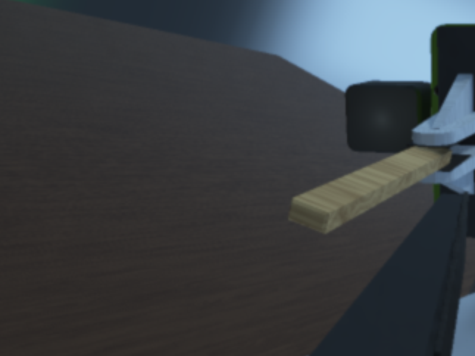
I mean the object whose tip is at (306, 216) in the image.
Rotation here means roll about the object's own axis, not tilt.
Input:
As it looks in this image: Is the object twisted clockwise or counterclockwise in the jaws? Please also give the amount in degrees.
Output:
16° clockwise
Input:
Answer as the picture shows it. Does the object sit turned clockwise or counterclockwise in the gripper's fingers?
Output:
clockwise
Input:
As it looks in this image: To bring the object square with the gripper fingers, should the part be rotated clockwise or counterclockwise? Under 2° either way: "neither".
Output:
counterclockwise
